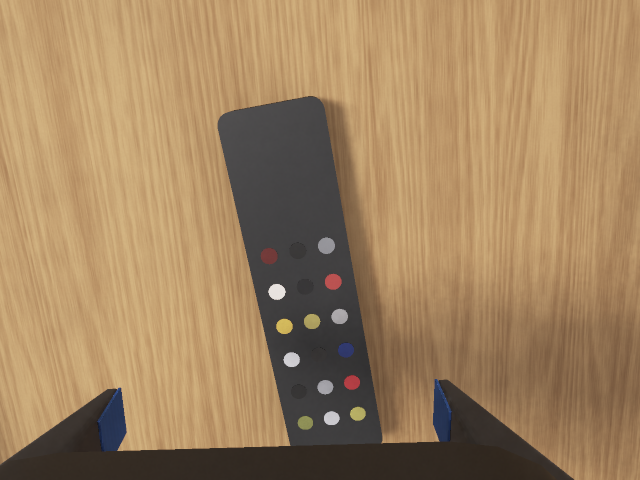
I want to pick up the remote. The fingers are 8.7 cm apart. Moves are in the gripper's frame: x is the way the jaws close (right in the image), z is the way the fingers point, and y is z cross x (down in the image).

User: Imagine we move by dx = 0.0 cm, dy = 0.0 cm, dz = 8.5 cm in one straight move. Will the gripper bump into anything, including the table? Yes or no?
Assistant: No

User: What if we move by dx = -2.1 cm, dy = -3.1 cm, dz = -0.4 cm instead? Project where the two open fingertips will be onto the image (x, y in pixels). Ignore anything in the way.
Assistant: (25, 313) and (362, 305)

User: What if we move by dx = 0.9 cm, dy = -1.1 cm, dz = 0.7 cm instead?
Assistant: (160, 360) and (460, 352)

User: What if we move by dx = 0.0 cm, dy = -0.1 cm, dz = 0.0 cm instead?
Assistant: (123, 405) and (433, 396)

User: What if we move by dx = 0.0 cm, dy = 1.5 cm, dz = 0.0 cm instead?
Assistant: (129, 454) and (431, 445)

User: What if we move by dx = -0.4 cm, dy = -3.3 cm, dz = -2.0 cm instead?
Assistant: (61, 331) and (438, 321)

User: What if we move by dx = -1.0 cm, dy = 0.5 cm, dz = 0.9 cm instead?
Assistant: (101, 408) and (391, 400)
